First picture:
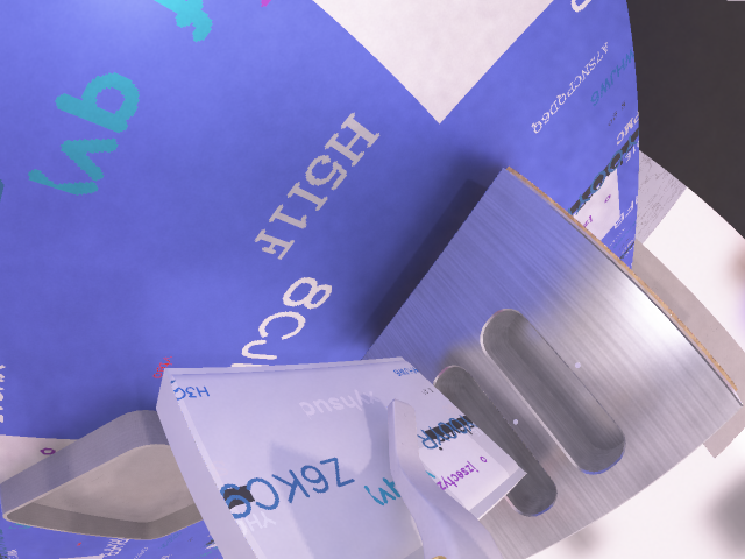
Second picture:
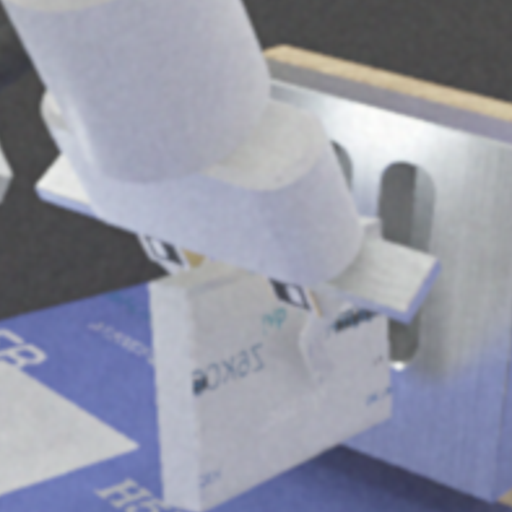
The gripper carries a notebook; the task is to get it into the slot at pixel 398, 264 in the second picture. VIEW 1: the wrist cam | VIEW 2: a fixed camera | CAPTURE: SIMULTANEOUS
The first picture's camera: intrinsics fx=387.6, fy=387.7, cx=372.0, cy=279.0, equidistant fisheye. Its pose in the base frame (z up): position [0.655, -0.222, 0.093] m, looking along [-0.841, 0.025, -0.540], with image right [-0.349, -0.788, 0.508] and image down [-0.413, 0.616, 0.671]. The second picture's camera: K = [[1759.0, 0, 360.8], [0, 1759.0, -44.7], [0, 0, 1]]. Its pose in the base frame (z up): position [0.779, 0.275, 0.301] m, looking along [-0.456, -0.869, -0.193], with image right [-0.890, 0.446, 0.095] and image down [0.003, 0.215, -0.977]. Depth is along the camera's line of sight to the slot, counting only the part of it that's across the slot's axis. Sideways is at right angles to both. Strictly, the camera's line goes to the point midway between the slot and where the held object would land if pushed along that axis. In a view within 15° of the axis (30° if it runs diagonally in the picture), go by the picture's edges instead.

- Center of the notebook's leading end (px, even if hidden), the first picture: x=448, y=425
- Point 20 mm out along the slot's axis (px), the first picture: x=465, y=457
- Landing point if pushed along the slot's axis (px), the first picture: x=471, y=414
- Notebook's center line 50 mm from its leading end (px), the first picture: x=355, y=459
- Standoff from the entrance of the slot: 16.6 mm
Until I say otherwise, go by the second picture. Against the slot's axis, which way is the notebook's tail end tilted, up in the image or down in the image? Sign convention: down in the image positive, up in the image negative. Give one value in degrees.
-3.0
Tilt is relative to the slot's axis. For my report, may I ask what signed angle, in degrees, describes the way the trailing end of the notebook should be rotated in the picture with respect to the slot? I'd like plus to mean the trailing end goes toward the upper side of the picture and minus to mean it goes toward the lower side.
-3.0°
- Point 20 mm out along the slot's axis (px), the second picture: x=367, y=279
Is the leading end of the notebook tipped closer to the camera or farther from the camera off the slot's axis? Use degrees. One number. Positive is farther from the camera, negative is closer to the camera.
-3.7
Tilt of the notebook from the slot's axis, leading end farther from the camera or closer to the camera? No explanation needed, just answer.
Closer
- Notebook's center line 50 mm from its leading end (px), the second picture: x=271, y=358
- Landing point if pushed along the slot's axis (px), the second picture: x=394, y=302
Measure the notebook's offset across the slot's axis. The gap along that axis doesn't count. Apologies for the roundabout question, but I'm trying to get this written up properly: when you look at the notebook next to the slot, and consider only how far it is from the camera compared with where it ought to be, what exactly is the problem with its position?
It's too far from the camera
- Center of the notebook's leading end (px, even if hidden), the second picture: x=368, y=316
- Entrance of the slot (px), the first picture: x=491, y=441
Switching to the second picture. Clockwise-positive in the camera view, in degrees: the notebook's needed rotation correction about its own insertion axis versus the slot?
11.1°
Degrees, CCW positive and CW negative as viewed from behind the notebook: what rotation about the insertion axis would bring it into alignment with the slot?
-11.1°
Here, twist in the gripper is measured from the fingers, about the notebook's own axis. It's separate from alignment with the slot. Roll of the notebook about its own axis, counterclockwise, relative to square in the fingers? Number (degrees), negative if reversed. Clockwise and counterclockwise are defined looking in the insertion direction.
11.1
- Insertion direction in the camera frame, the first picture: [0.70, 0.04, 0.71]
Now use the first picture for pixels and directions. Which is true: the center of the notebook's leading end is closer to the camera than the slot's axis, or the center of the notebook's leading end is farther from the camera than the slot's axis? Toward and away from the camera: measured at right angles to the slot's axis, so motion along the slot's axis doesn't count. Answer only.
Farther
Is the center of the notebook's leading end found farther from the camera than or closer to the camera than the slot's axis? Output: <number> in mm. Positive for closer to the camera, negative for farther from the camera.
-2.5
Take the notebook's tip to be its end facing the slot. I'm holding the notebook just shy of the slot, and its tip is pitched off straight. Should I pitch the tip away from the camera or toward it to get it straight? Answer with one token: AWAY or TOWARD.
TOWARD
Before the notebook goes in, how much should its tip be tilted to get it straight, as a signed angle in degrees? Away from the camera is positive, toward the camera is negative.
-4.7°
